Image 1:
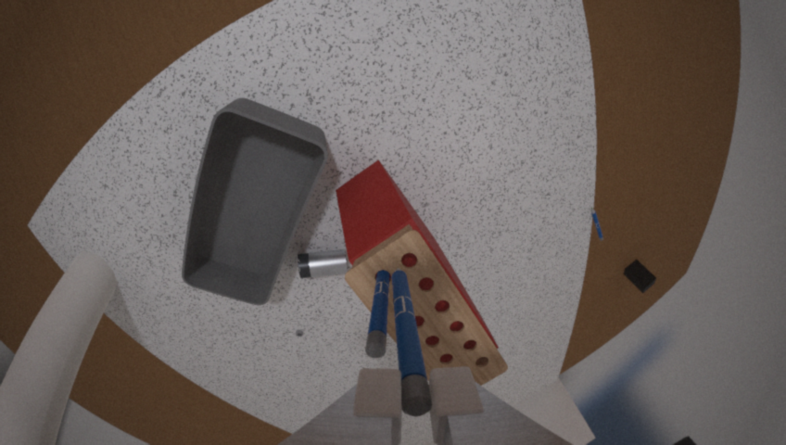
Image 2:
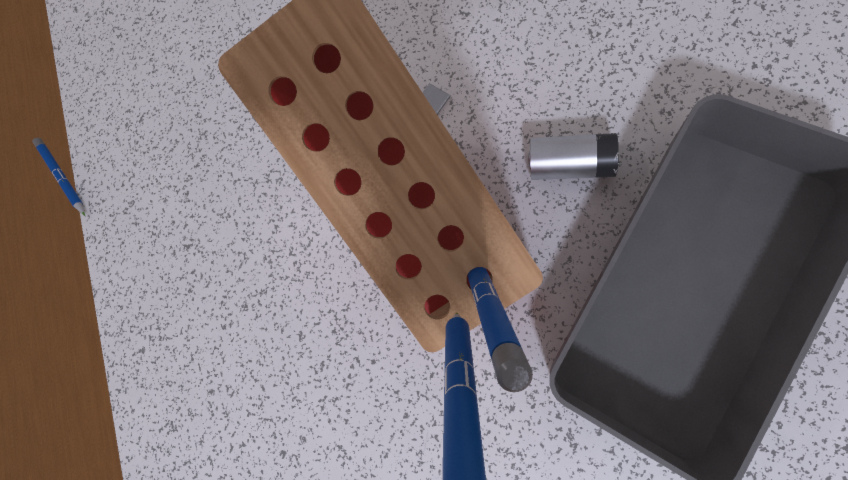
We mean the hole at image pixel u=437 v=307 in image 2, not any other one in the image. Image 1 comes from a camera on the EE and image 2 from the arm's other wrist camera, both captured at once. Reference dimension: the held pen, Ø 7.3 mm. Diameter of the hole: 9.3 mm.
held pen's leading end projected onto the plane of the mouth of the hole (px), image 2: (455, 304)
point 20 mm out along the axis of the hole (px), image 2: (438, 328)
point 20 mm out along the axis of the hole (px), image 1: (411, 273)
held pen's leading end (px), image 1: (398, 267)
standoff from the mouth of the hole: 9.2 mm
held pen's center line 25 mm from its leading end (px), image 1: (400, 286)

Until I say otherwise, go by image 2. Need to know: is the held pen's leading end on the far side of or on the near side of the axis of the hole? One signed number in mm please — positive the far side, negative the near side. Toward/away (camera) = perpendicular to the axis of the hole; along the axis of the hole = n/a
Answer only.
-0.3
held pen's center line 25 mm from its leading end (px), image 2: (458, 343)
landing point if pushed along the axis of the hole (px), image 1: (397, 262)

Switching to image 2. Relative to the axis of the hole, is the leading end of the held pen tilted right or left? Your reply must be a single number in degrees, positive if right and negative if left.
2.2

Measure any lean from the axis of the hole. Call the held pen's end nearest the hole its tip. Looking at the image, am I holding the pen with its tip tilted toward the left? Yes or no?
No

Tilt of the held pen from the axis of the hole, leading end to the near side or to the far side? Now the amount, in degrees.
far side, 0.3°
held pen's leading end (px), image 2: (456, 313)
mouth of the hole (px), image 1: (409, 260)

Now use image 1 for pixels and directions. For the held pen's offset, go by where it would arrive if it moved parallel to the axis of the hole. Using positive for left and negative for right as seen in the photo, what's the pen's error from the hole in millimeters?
+6.4 mm
